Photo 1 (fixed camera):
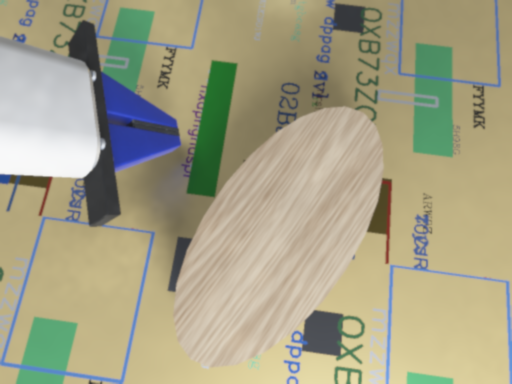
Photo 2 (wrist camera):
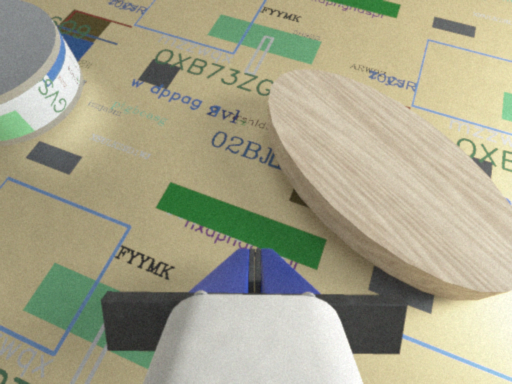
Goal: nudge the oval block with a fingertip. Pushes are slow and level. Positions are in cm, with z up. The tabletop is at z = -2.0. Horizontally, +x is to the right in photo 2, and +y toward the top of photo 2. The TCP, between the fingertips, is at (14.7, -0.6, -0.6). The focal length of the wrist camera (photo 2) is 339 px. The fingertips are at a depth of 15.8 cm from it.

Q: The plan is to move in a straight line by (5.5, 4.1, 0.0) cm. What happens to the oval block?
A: It slides along with almost no turn.

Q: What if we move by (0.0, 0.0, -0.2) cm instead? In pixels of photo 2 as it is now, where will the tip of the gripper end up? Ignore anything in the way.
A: (254, 258)

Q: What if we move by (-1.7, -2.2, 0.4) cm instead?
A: (214, 307)
